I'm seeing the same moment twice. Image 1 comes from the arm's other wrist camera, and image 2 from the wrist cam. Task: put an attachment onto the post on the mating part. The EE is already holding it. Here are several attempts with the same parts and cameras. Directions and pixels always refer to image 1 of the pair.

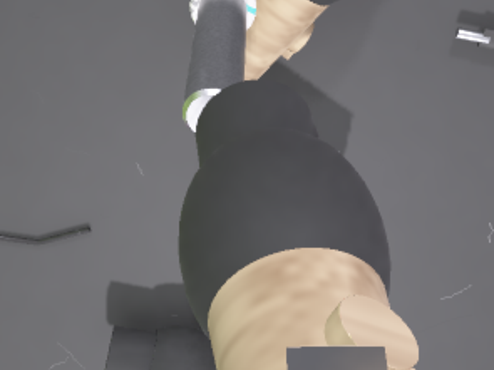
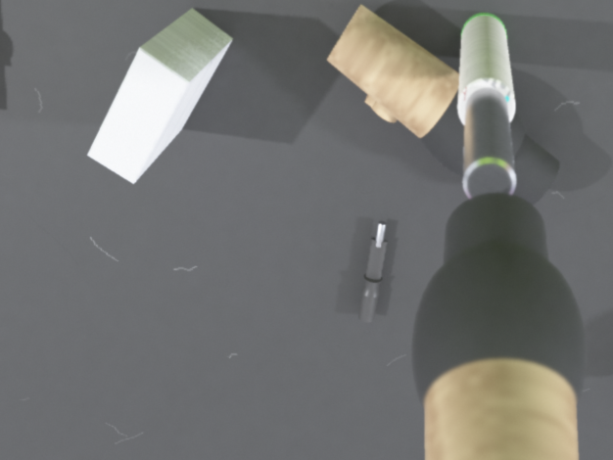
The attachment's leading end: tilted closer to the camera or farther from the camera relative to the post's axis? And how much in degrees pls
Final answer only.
1 degree farther

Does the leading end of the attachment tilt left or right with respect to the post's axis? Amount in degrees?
8 degrees left

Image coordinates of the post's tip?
(212,117)

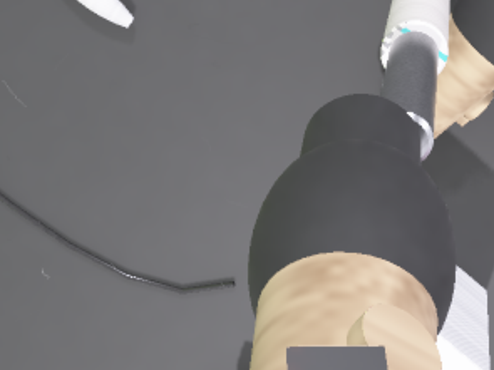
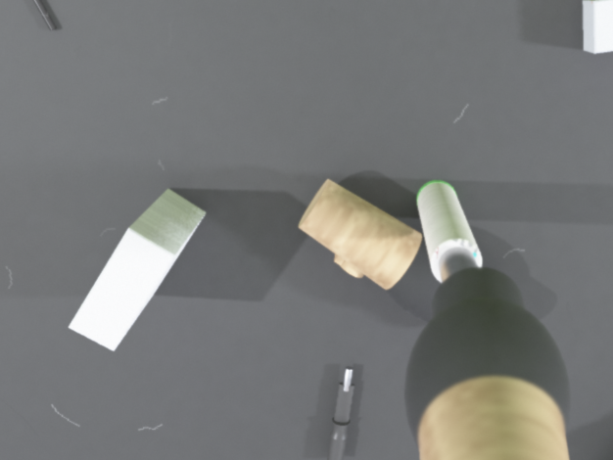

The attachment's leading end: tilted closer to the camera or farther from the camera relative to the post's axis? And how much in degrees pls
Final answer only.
5 degrees closer

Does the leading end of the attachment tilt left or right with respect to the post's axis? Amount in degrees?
4 degrees left

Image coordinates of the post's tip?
(401,141)

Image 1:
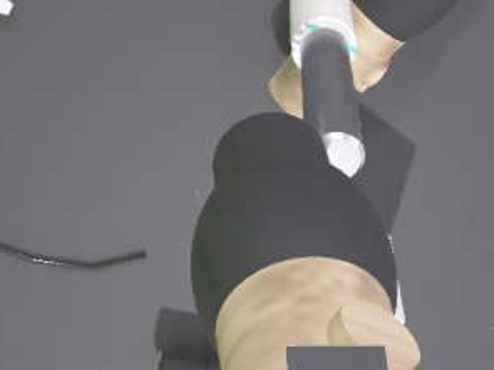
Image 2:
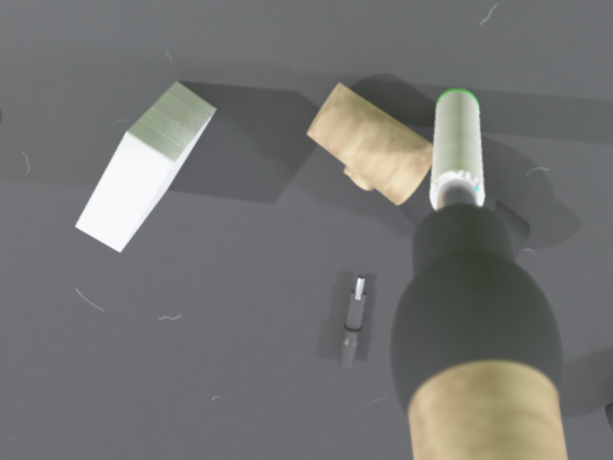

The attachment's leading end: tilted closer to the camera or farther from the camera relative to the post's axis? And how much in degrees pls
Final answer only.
4 degrees farther

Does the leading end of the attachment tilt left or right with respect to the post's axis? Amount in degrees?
6 degrees left

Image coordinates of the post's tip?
(335,160)

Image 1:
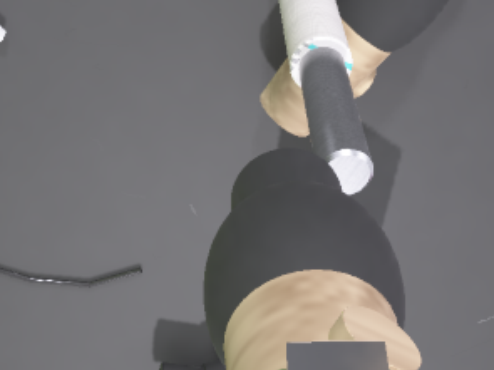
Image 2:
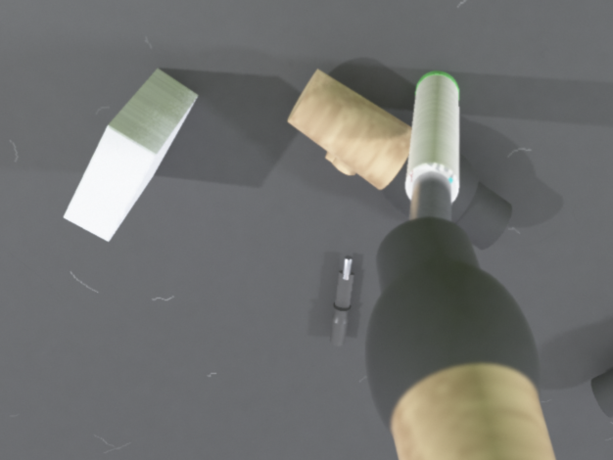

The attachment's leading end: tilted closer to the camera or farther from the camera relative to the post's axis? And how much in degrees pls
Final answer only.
10 degrees farther

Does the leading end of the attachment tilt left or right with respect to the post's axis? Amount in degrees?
2 degrees left

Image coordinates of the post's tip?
(346,175)
